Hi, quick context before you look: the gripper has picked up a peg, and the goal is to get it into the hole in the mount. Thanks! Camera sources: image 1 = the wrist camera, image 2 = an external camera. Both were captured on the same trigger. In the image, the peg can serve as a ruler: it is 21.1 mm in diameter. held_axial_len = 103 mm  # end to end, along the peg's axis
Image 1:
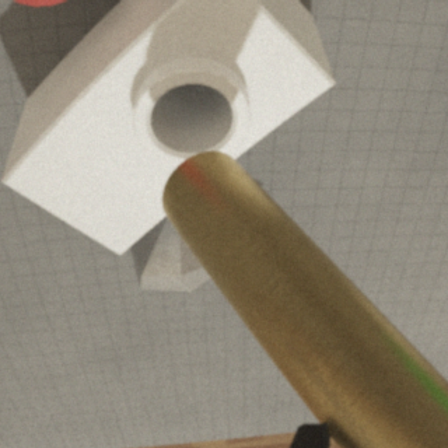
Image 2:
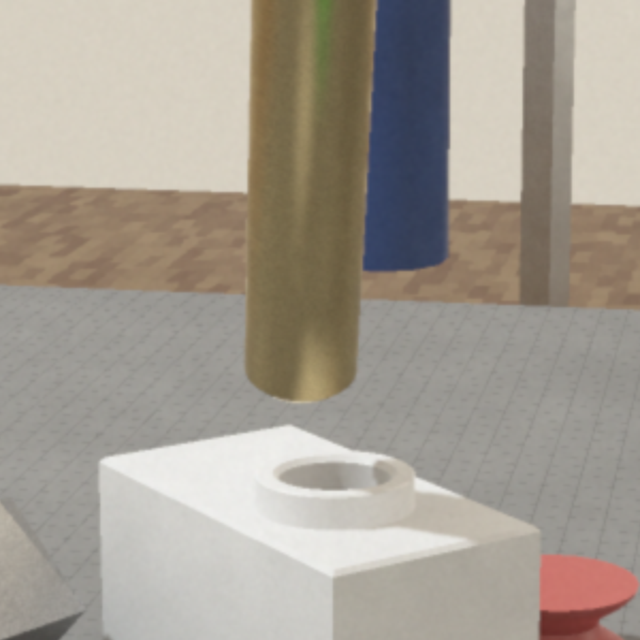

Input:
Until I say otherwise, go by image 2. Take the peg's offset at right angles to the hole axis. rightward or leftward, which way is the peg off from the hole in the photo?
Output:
leftward

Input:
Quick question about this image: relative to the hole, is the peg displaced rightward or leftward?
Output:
It's displaced leftward.

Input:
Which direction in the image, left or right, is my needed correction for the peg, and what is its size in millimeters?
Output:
Right, 6.4 mm

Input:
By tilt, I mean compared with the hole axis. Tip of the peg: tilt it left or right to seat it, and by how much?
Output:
Right by 2°

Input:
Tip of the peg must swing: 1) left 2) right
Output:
2

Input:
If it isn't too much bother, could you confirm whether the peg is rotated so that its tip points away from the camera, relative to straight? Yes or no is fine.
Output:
Yes

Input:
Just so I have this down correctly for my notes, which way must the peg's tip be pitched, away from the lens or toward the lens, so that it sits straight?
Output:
Toward

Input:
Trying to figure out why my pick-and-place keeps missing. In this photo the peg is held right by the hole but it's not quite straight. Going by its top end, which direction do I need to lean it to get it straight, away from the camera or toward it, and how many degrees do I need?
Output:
Away from the camera, 22°
